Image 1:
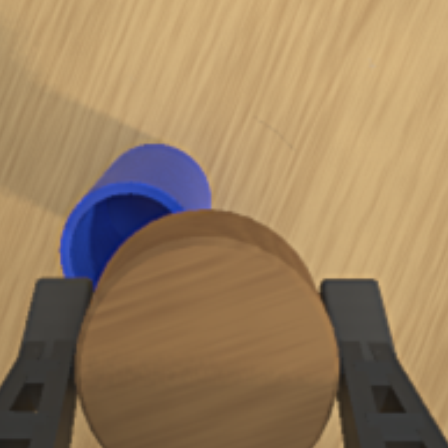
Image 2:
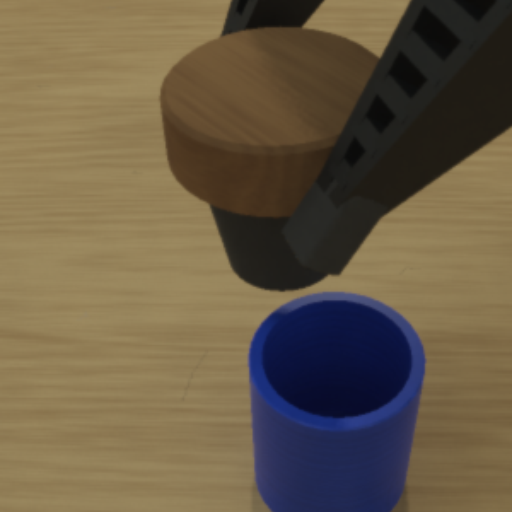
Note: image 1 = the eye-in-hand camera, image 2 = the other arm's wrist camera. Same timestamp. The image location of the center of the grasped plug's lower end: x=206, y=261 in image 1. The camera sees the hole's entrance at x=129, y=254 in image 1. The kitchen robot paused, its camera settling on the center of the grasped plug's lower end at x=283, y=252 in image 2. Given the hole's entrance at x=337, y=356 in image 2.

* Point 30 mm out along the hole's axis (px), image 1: x=98, y=320
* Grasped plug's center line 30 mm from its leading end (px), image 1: x=206, y=338
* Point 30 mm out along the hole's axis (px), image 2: x=343, y=245
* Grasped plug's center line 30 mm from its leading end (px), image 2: x=278, y=124
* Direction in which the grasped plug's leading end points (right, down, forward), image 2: [0.01, 0.66, 0.75]
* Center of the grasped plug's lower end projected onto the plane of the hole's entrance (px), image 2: x=283, y=293
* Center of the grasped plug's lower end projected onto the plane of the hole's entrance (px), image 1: x=209, y=240
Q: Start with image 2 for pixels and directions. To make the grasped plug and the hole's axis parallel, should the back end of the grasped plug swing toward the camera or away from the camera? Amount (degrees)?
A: Toward, 3°
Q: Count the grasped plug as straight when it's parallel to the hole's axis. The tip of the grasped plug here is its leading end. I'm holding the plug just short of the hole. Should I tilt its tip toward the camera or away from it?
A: Away from the camera.
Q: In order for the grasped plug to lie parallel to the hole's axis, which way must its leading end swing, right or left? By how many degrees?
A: Left, 2°
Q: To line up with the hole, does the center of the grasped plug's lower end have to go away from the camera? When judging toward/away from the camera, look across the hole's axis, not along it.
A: No
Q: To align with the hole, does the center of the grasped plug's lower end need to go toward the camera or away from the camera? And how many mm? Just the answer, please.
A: Toward, 15.9 mm
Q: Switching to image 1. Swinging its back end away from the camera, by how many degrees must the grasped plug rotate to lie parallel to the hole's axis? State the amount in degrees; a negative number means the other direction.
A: 1
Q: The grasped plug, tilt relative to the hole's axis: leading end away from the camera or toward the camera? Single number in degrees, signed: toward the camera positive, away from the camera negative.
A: -1
